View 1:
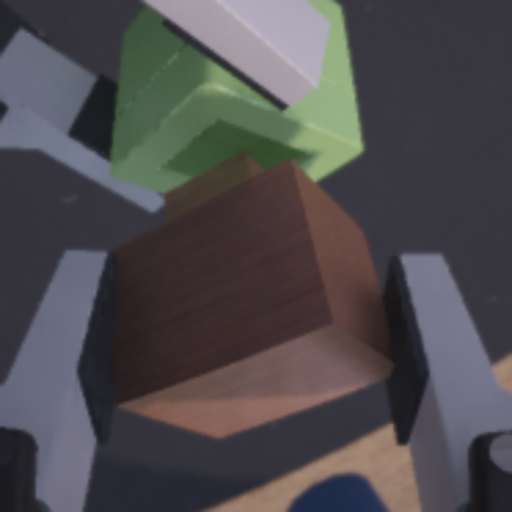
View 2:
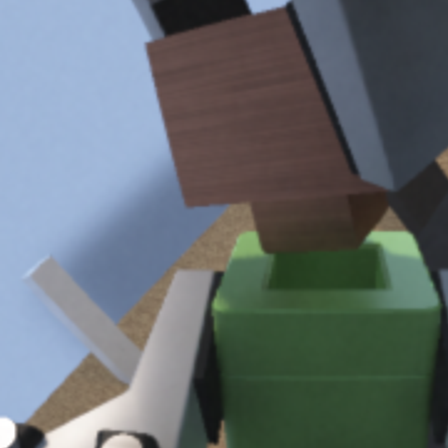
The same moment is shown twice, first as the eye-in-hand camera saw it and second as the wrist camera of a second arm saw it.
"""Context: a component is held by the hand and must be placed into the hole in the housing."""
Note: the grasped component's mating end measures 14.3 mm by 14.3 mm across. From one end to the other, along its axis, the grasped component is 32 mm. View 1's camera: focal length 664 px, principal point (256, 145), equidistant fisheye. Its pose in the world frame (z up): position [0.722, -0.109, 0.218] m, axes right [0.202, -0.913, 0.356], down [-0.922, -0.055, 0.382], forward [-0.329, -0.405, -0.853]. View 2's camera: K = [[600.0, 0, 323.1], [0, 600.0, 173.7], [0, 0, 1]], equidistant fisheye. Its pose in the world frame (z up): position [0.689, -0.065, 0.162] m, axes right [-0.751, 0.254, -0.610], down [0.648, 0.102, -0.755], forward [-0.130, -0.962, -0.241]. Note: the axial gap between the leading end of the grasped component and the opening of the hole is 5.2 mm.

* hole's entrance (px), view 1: (233, 163)
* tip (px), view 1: (229, 193)
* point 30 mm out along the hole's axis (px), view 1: (237, 354)
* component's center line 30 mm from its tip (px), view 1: (263, 379)
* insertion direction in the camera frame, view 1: [-0.03, -0.84, 0.54]
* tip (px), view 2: (328, 232)
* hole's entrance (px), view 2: (326, 264)
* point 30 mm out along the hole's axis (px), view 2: (326, 57)
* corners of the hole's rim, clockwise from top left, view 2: (275, 244), (377, 244), (387, 287), (266, 287)
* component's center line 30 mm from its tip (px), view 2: (283, 23)
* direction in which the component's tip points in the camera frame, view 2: [0.20, 0.95, 0.23]
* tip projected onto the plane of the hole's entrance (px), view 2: (328, 266)
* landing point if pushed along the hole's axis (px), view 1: (229, 163)
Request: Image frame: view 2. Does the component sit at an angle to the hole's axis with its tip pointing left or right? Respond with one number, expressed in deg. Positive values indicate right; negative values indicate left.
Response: 12
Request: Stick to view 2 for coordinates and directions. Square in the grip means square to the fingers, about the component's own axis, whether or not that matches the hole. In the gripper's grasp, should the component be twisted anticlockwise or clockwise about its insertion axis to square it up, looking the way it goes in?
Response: Clockwise
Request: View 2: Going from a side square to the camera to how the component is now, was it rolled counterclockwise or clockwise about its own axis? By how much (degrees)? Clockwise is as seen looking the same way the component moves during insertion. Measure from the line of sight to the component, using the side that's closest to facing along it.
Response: clockwise, 26°
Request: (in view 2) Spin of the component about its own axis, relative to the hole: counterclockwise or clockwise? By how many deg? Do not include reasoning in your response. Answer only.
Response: clockwise, 22°
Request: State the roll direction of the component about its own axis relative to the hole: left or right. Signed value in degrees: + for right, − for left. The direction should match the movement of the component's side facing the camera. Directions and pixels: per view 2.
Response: -22
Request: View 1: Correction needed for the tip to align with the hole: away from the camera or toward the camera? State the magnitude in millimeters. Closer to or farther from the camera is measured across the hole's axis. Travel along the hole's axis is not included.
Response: 0 mm
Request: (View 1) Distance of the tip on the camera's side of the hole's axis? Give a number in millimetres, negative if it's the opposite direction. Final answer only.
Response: 0
